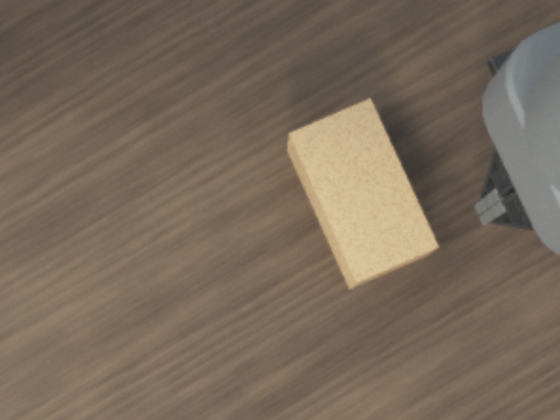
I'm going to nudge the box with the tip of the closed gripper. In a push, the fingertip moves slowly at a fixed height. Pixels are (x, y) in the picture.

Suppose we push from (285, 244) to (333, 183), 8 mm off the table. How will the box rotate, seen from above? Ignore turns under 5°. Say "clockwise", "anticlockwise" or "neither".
clockwise
